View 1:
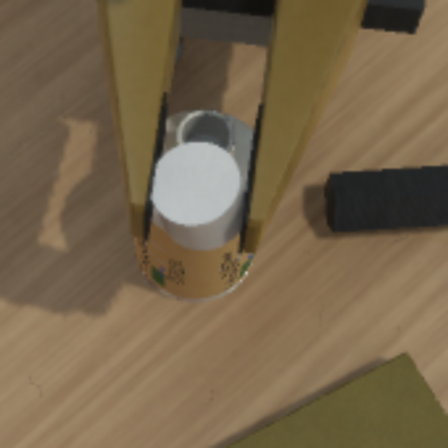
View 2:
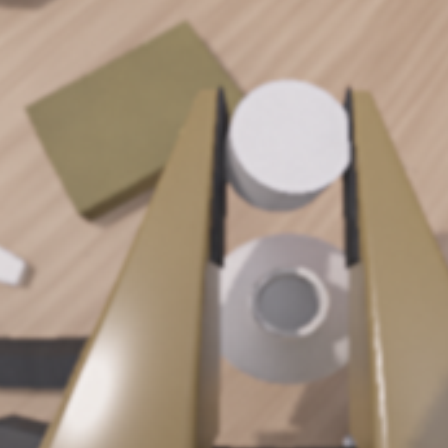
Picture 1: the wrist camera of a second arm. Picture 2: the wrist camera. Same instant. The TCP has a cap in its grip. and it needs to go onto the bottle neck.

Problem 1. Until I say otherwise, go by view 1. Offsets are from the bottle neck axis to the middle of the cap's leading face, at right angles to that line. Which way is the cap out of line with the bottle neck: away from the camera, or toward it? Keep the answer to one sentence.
It is out of line toward the camera.

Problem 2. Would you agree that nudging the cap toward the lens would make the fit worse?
Yes

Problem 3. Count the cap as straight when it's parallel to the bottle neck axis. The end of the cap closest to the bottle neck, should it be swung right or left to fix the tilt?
It should be swung left.
